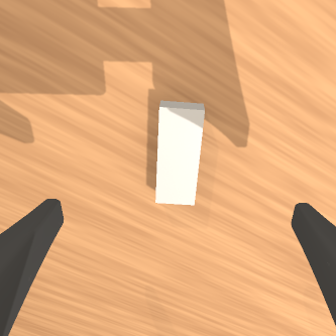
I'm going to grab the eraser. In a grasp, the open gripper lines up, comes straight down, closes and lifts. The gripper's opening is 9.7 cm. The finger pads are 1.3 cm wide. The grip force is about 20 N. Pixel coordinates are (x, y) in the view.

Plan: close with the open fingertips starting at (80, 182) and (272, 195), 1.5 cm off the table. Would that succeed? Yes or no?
No
